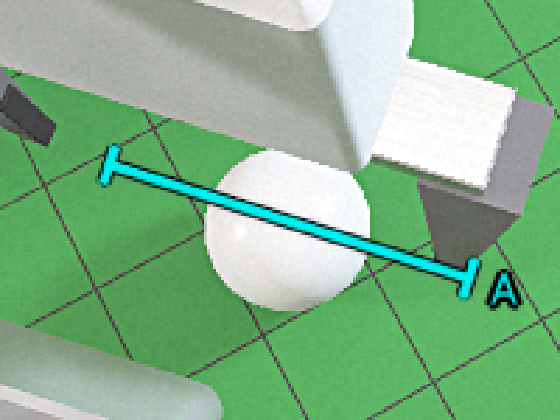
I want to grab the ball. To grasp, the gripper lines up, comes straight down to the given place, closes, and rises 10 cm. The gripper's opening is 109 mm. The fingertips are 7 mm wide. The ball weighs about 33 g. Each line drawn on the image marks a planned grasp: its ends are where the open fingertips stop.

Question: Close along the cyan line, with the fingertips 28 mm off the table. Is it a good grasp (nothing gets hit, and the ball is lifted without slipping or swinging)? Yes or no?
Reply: Yes
